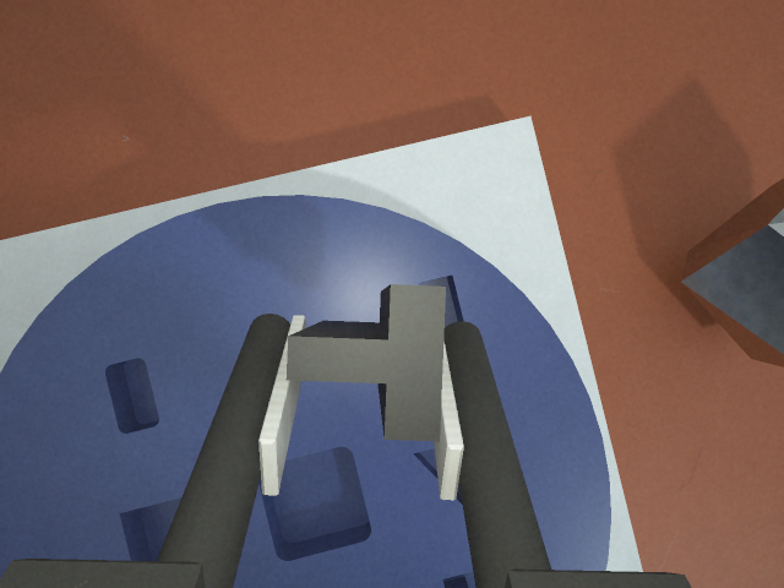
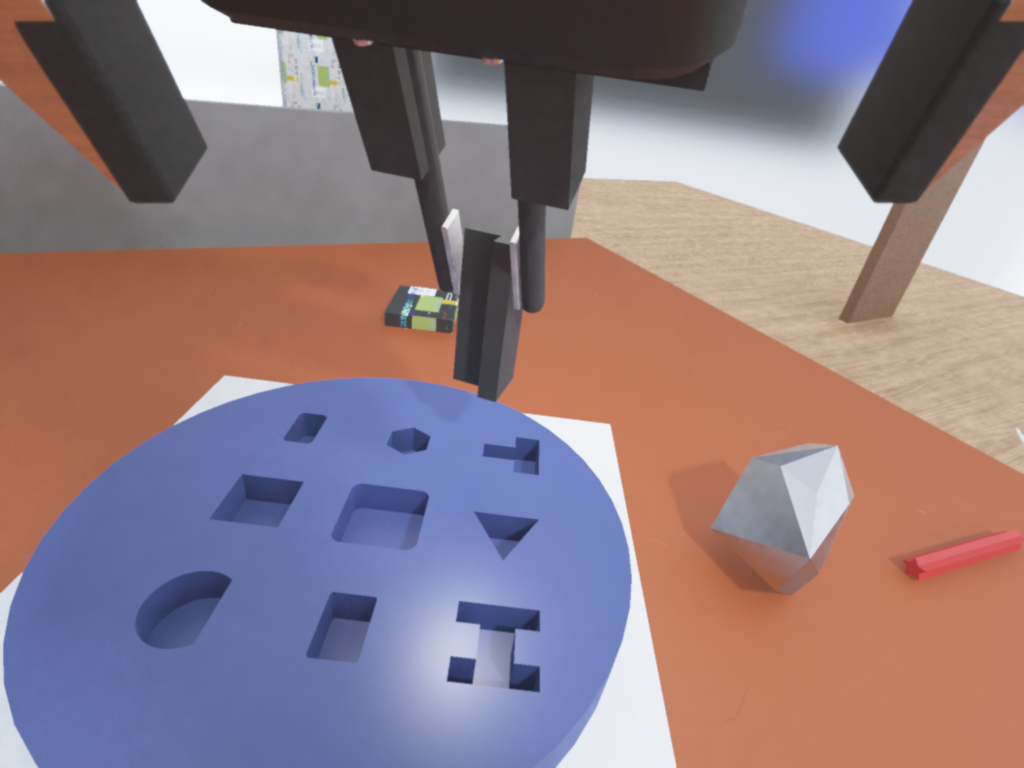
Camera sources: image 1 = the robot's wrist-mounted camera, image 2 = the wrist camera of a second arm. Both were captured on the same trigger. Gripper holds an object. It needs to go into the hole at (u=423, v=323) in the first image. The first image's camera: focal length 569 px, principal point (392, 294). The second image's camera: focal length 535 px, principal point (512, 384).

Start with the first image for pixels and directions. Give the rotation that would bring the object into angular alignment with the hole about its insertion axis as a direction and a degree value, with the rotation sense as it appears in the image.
anticlockwise 16 deg

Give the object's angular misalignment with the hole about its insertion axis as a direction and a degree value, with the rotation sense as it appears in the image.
clockwise 16 deg

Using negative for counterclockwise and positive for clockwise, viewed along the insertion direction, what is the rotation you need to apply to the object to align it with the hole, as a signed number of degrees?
-16°

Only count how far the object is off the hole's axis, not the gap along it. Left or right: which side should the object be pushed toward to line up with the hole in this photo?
right

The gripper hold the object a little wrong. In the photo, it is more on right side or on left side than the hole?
Left side

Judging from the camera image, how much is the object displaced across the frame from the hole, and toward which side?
19.2 mm toward the left

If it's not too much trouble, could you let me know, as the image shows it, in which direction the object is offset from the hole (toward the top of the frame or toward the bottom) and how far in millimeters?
Toward the bottom of the frame, 1.5 mm

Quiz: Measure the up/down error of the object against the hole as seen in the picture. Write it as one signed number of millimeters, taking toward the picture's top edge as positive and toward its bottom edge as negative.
-1.5 mm

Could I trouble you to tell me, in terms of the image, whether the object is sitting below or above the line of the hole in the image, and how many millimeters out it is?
Below, 1.5 mm
